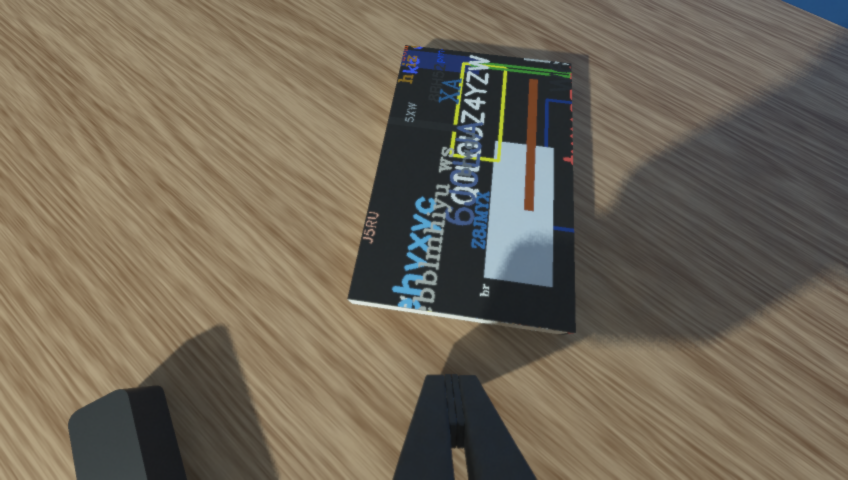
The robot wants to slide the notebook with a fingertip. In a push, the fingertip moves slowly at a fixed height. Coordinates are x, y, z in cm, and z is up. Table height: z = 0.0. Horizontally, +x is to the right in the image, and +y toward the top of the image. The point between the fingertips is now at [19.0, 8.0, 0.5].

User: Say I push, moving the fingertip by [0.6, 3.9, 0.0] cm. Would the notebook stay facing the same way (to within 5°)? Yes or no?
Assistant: Yes
